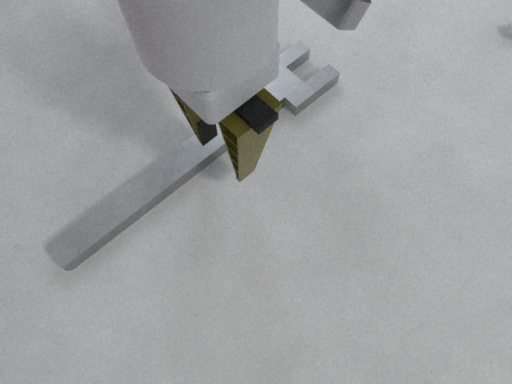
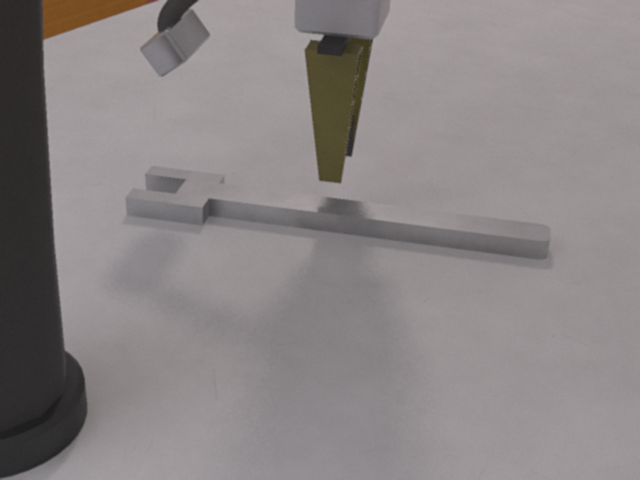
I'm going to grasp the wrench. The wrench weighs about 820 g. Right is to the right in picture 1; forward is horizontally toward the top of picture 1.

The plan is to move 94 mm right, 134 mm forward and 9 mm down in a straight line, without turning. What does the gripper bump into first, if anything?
Nothing
